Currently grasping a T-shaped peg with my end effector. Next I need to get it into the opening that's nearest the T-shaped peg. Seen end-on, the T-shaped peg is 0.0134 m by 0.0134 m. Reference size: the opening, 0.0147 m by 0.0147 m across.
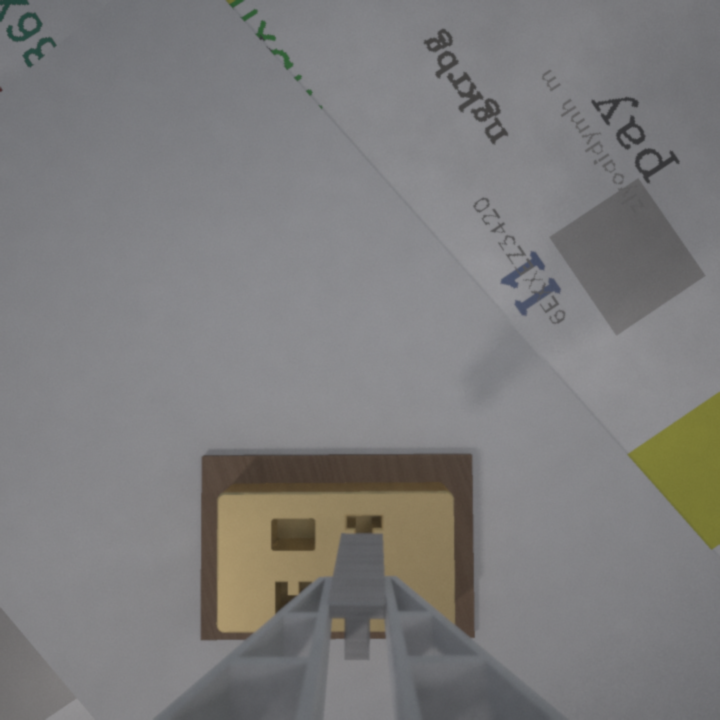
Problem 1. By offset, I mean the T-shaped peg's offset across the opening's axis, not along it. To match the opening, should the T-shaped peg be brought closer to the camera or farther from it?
Farther

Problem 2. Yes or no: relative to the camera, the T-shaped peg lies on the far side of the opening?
No

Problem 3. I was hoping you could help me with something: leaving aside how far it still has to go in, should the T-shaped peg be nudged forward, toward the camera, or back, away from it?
back

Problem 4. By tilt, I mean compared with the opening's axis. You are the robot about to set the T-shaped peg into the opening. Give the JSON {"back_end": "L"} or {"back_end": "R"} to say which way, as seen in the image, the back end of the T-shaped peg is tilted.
{"back_end": "L"}

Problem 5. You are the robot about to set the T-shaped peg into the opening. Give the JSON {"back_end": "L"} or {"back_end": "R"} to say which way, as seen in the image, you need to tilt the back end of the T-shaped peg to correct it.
{"back_end": "R"}

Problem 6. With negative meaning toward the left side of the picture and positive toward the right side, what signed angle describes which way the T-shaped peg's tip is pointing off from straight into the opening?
+2°

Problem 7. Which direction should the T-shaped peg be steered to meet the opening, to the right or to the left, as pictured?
It should be steered to the right.

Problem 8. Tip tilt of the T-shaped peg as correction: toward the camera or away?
As correction, the tip should be tilted 2° away from the camera.

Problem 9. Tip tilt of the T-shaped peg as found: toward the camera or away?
As found, the tip is tilted 2° toward the camera.

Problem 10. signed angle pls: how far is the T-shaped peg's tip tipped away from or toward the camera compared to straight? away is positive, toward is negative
-2°
